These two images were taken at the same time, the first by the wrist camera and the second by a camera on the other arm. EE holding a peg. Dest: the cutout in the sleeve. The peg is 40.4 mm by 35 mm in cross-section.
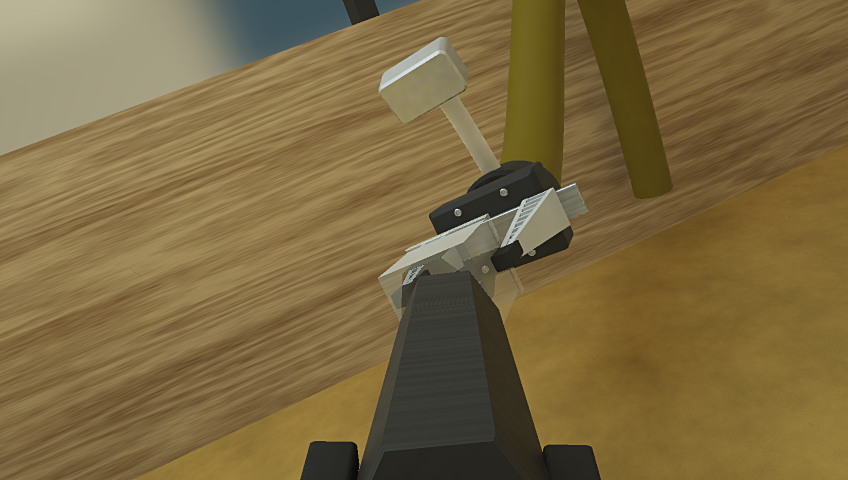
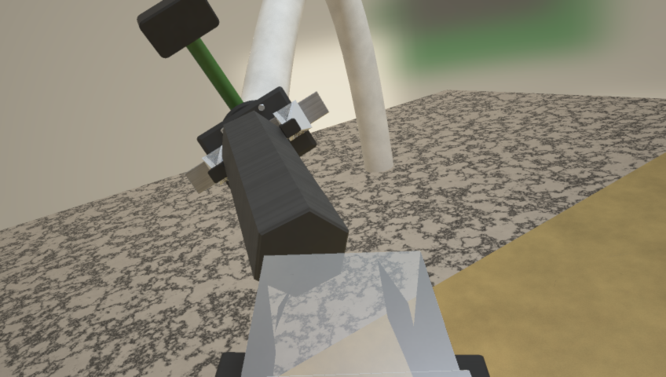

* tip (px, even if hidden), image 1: [449, 314]
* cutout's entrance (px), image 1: [438, 300]
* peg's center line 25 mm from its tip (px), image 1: [449, 334]
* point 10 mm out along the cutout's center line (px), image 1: [432, 308]
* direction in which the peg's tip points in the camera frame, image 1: [0.04, -0.17, 0.98]
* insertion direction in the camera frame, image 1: [0.31, -0.27, 0.91]
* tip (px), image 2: [302, 255]
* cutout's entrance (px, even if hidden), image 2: [343, 305]
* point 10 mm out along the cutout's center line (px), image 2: [341, 284]
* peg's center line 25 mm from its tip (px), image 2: [288, 223]
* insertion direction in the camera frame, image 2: [0.02, 0.48, -0.88]
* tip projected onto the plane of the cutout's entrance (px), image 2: [299, 307]
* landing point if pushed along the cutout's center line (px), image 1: [465, 291]
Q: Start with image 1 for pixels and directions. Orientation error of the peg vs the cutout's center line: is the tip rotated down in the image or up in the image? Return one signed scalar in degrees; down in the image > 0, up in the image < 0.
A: +7
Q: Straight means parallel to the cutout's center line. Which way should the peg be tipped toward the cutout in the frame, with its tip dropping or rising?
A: rising
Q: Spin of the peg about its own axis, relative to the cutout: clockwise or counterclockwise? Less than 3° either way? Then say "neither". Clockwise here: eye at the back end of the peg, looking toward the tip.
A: clockwise
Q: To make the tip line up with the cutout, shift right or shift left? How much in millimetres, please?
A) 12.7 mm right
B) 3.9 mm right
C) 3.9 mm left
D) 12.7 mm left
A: D
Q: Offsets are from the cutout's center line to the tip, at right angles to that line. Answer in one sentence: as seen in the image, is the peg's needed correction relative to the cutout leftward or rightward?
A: Its needed correction is leftward.
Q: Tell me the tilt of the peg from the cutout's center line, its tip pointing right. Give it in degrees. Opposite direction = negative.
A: -16
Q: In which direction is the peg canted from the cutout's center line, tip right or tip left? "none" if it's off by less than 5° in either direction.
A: left
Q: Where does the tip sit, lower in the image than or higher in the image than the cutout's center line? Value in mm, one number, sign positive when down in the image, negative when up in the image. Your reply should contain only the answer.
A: -6.2
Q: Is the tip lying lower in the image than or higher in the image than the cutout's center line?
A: higher
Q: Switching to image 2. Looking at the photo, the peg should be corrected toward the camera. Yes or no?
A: Yes
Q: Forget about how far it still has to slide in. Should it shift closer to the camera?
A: Yes
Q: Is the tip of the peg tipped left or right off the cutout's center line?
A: right
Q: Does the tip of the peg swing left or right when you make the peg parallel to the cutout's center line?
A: left
